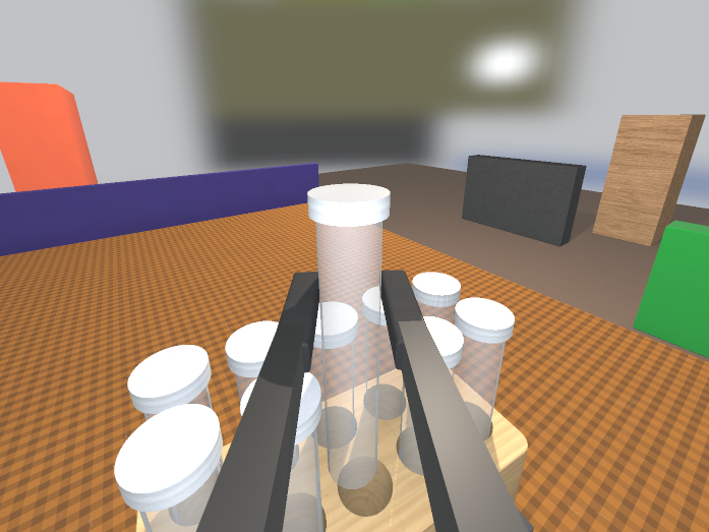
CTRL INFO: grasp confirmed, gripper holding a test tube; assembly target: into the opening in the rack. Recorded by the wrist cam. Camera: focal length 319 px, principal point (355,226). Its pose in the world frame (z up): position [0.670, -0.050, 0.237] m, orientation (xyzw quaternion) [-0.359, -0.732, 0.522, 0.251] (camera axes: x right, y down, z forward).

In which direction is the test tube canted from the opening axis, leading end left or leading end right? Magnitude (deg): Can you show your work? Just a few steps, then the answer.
Leading end at (352,463)
50 mm back along its center line: (351,375)
If it were straight, that would be at (351,375)
The difference has a component of 0.0 px right
At about 2.52 px/mm, that's 0.0 / 2.52 = 0.0 mm
Its back end leans asin(0.0 / 50) = 0° that way
Final answer: 0°
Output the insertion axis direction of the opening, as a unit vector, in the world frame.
[0.00, 0.00, -1.00]
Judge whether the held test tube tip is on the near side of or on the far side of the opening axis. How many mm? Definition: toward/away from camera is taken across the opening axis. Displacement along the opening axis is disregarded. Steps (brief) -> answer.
Leading end at (352,463), opening at (365,483)
Gap along the axis ≈ 10.4 mm
Pushed straight in, it lands at (352,479)
Its miss has a component of 4.1 px to the far side
Scale that way ≈ 2.38 px/mm
Offset = 4.1 / 2.38 = 1.7 mm
Final answer: Far side, 1.7 mm
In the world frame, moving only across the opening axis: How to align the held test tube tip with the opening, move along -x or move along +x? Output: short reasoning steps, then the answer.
Move right ≈ 5.6 mm, along [-0.61, 0.79, 0.00]
Move to the far side ≈ -1.7 mm, along [-0.79, -0.61, 0.00]
x: 5.6 × -0.61 + -1.7 × -0.79 = -2.1 mm
Final answer: -x
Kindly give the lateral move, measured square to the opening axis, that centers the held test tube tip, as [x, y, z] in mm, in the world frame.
[-2.0, 5.5, 0.0]
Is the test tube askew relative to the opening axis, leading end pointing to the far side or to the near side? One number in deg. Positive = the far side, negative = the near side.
0
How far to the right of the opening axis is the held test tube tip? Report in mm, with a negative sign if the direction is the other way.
-5.6
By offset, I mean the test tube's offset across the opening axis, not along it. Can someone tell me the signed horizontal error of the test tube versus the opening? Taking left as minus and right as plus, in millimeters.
-5.6 mm
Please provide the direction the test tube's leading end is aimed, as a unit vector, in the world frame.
[0.00, 0.00, -1.00]
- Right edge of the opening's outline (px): (392,484)
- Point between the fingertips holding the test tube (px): (350,281)
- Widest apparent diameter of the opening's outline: 61 px
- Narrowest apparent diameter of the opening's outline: 55 px
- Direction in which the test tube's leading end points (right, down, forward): [0.01, 0.94, 0.33]
